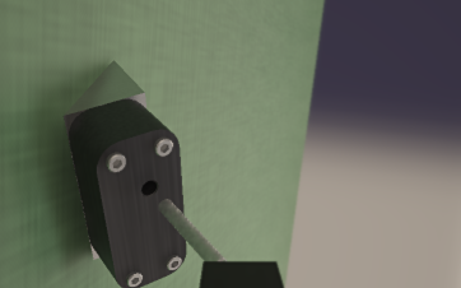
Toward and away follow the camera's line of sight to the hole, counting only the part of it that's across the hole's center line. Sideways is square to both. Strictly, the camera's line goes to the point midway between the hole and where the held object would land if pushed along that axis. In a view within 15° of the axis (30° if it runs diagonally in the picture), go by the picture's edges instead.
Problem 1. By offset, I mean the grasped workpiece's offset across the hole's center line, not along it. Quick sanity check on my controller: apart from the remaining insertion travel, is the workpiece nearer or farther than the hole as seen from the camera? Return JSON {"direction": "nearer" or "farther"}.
{"direction": "farther"}
